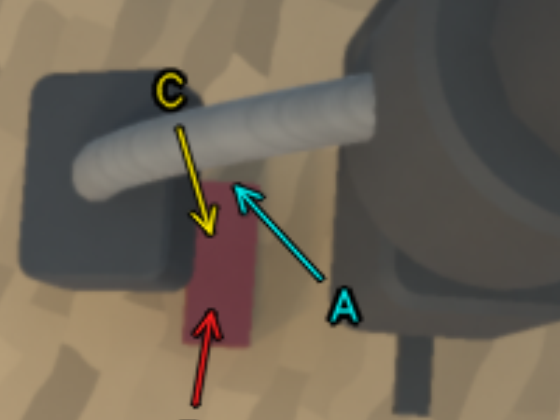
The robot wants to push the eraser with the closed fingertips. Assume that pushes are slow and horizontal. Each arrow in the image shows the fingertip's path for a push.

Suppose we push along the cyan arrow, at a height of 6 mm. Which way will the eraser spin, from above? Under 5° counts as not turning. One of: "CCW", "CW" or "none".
CCW
